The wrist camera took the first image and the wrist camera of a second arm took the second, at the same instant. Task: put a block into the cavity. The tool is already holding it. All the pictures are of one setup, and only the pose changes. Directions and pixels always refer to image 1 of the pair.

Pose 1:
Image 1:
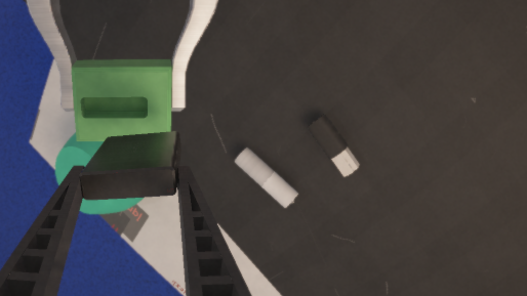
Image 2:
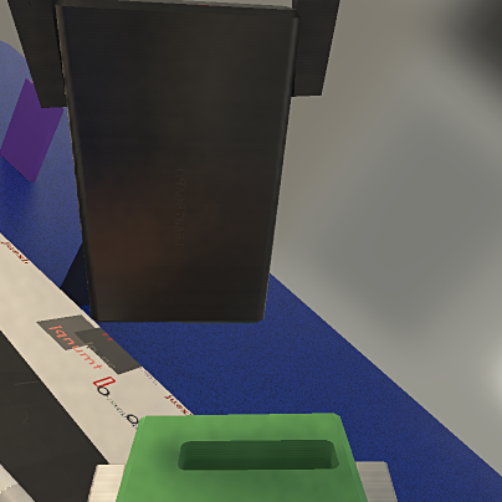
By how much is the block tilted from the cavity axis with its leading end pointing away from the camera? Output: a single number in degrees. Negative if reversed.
8
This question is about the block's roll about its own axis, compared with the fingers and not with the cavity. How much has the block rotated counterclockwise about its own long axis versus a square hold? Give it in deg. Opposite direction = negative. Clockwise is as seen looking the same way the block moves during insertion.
6
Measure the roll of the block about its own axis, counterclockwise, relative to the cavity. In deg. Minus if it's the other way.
7

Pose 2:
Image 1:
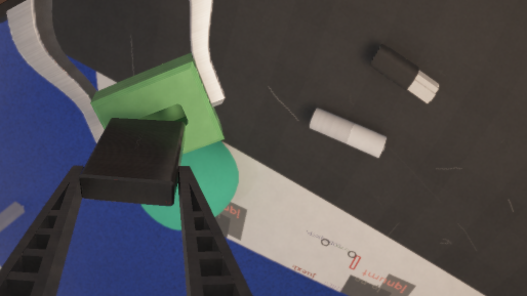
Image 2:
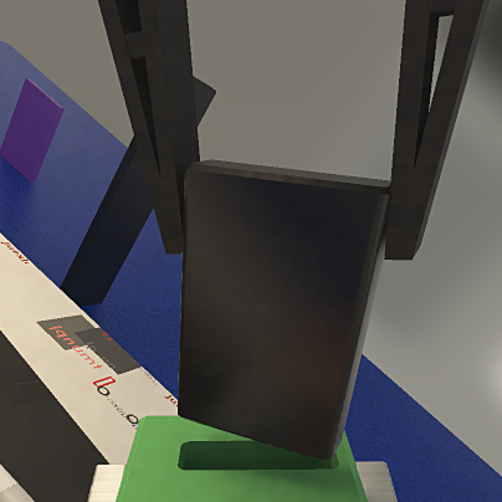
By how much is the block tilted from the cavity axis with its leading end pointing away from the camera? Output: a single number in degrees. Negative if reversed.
-3
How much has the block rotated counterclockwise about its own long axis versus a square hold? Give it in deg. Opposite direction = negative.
0
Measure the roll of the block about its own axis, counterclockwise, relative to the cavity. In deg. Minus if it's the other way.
-24

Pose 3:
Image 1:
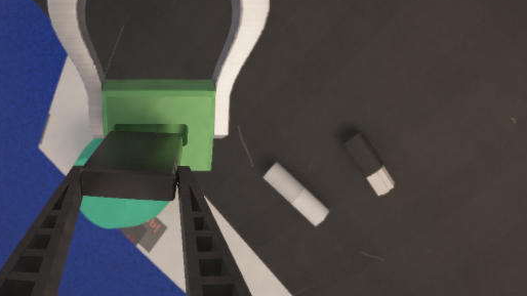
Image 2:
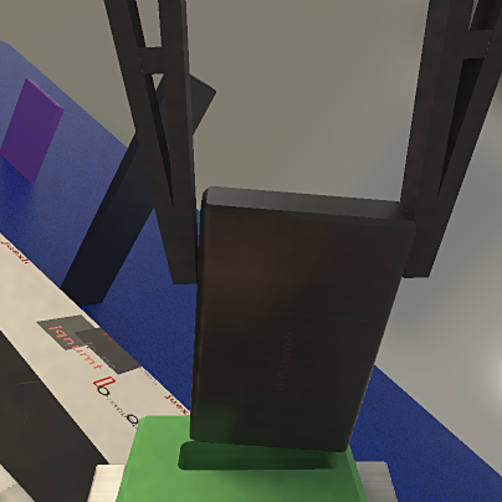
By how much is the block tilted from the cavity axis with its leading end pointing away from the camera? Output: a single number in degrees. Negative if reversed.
8
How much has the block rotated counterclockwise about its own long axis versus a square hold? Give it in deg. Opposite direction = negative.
0
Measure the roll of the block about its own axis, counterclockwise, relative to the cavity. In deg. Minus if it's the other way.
0

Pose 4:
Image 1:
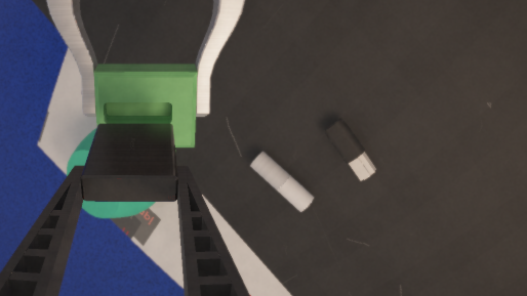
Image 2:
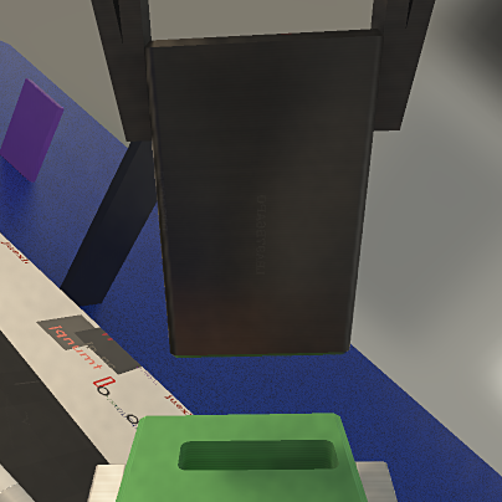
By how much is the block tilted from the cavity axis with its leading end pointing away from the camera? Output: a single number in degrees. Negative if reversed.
0
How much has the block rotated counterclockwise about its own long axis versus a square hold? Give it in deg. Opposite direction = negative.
0
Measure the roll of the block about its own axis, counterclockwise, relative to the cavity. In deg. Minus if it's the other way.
0

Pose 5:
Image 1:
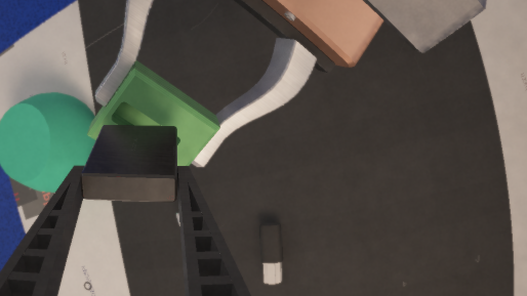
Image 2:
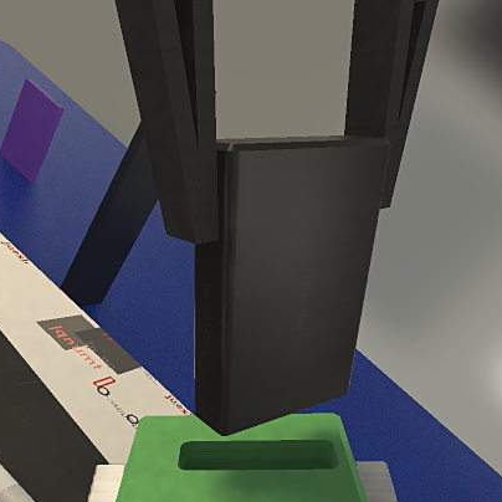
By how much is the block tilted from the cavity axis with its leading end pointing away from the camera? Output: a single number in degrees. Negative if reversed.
2
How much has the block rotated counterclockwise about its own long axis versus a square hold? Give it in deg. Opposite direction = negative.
0
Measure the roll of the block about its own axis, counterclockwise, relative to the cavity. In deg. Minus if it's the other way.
36

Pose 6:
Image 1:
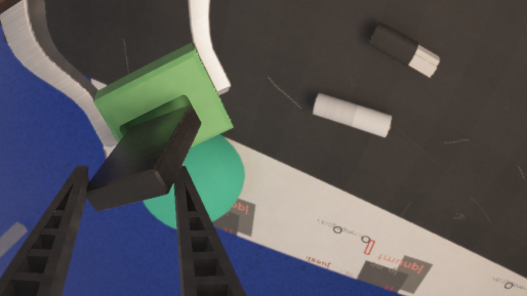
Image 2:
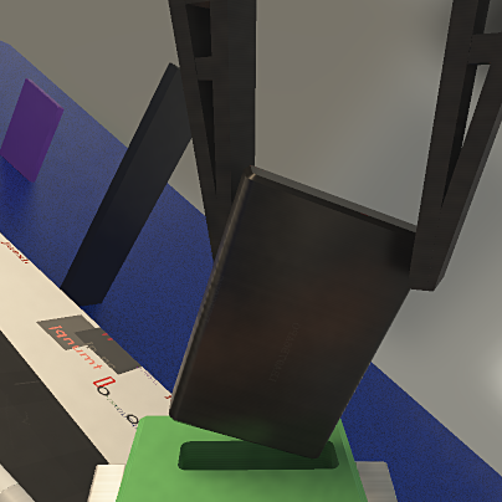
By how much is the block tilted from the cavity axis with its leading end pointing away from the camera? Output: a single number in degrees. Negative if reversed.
-8
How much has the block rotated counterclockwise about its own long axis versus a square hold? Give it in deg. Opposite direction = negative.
31
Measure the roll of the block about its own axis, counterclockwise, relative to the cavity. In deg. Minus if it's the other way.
2
